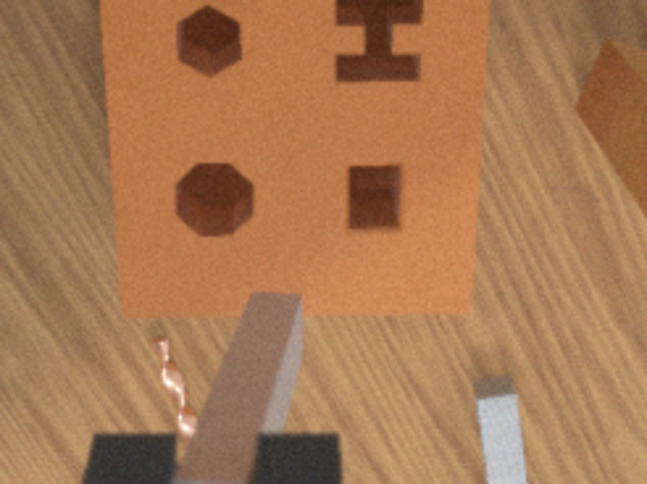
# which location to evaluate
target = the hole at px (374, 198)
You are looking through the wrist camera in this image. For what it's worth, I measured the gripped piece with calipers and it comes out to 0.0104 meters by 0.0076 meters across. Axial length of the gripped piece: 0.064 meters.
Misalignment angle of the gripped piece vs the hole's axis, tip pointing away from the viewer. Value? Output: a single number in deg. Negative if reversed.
8
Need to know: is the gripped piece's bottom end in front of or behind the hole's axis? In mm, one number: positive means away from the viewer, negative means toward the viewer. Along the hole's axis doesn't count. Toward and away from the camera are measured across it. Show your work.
Tip at (277, 324), hole at (374, 198)
Gap along the axis ≈ 39.9 mm
Pushed straight in, it lands at (277, 221)
Its miss has a component of 14.3 px away from the viewer
Scale that way ≈ 5.27 px/mm
Offset = 14.3 / 5.27 = 2.7 mm
So: 2.7
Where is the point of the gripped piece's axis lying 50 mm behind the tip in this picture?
(227, 472)
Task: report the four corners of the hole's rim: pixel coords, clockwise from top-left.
(349, 166), (401, 166), (399, 229), (348, 229)
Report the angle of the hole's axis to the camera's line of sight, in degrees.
22 deg
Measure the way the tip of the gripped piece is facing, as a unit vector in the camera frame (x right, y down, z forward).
[0.11, -0.32, 0.94]
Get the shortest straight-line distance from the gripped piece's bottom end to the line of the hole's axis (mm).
17.7 mm
